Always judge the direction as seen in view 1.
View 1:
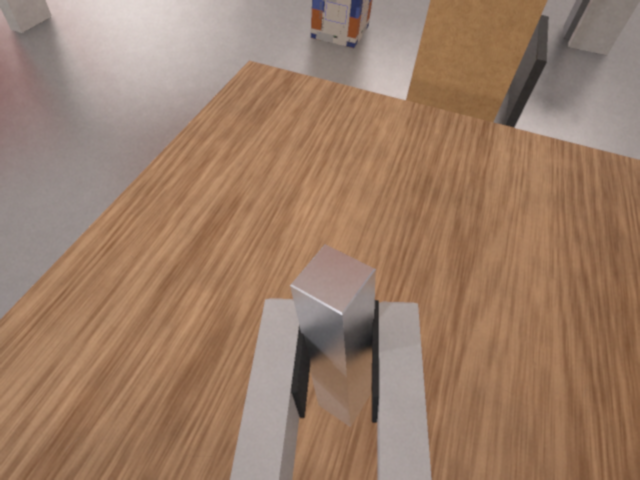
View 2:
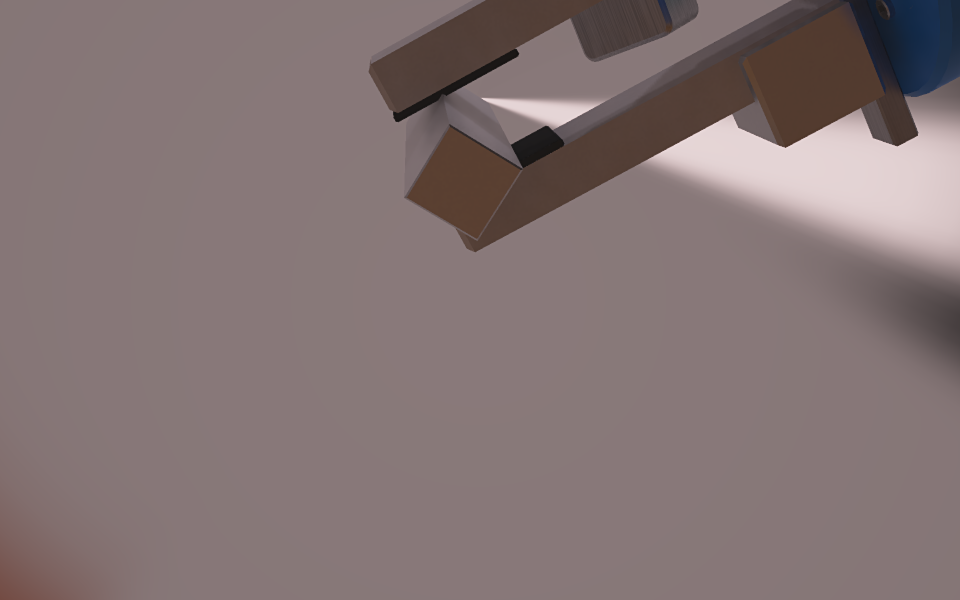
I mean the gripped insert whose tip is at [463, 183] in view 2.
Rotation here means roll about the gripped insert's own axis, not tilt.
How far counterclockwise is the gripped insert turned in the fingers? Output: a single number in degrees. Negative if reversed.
-30
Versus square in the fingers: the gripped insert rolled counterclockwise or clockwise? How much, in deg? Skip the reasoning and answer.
clockwise, 30°
